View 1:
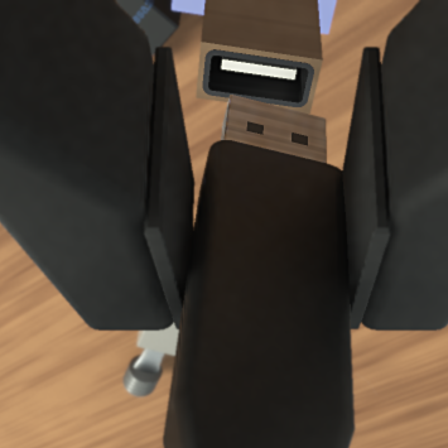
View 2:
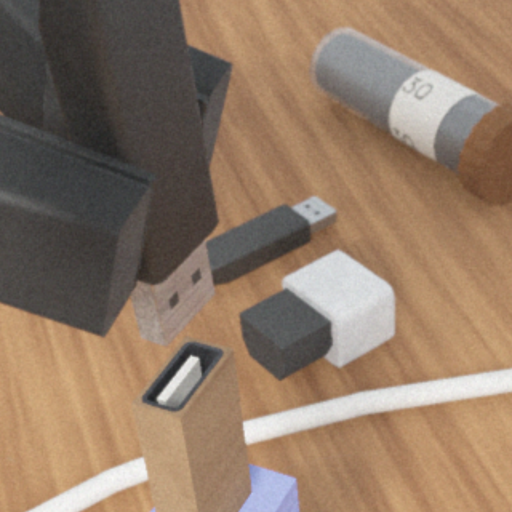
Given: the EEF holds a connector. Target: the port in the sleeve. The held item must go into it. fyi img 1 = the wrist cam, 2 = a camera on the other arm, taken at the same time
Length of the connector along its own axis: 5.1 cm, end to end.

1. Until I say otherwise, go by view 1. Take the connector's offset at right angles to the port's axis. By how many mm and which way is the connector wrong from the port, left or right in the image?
2.1 mm right
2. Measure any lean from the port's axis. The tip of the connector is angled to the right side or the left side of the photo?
It is angled to the right side.
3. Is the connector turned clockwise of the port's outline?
Yes.
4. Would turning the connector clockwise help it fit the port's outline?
No.
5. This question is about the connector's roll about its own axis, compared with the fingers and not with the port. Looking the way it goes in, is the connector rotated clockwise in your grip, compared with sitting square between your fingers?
Yes
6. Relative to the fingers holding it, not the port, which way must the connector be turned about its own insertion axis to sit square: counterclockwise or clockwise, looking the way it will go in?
Counterclockwise
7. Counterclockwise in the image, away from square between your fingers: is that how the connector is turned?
No
